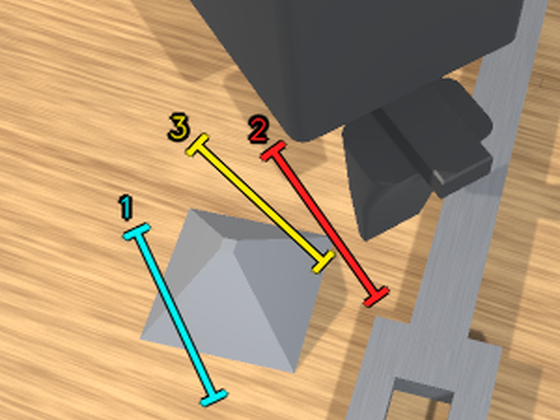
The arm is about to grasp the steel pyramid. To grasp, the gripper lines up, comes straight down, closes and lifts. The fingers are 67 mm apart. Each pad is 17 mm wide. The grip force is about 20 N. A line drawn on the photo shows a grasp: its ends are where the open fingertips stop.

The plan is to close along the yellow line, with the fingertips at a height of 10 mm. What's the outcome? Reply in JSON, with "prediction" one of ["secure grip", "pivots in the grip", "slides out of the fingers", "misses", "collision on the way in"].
{"prediction": "slides out of the fingers"}
